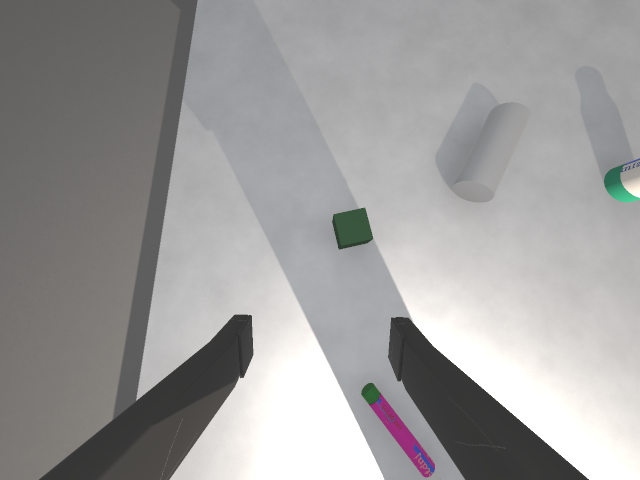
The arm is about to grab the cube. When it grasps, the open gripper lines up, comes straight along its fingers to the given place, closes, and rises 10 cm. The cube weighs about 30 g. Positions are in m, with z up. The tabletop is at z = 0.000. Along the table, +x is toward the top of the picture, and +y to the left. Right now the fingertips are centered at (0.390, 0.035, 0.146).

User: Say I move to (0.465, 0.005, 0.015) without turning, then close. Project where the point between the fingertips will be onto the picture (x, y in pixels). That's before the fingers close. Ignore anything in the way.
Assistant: (349, 229)

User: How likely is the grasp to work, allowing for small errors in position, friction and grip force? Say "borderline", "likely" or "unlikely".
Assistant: likely

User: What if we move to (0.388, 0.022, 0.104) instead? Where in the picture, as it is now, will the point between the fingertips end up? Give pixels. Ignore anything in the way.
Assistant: (342, 322)

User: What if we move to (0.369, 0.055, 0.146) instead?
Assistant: (274, 385)
